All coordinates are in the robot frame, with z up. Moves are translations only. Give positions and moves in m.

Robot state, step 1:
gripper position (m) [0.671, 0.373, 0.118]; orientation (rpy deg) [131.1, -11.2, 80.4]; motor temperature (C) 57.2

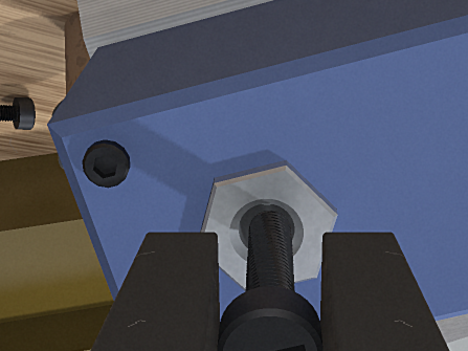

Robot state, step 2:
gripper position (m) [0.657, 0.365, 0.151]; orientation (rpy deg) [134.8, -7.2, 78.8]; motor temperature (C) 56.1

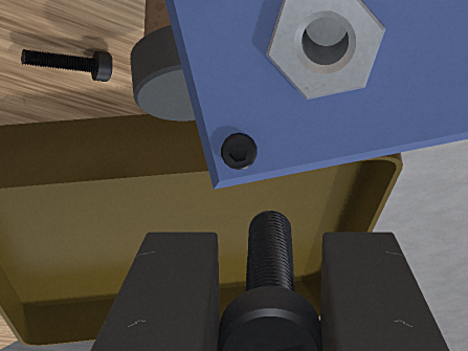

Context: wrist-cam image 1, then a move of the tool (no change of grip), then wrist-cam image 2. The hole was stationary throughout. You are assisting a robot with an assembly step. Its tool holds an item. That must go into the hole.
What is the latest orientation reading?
[134.8, -7.2, 78.8]
